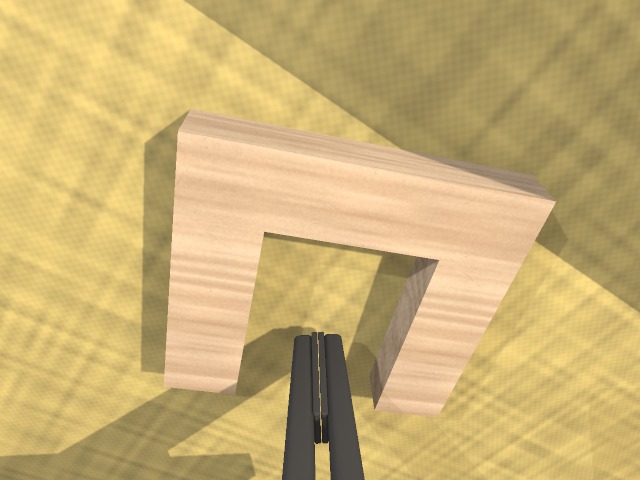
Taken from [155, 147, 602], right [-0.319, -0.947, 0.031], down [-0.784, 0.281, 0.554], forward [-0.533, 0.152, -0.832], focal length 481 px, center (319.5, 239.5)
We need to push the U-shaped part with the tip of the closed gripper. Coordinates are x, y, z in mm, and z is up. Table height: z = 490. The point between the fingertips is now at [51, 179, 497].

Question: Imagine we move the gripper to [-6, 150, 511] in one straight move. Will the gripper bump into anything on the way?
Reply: Yes.

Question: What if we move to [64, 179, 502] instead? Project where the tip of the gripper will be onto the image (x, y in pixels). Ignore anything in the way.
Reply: [303, 327]

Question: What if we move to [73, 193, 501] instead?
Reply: [245, 316]

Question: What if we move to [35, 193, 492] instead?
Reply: [292, 377]

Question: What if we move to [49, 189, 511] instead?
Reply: [288, 394]

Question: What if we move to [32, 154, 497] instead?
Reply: [411, 367]
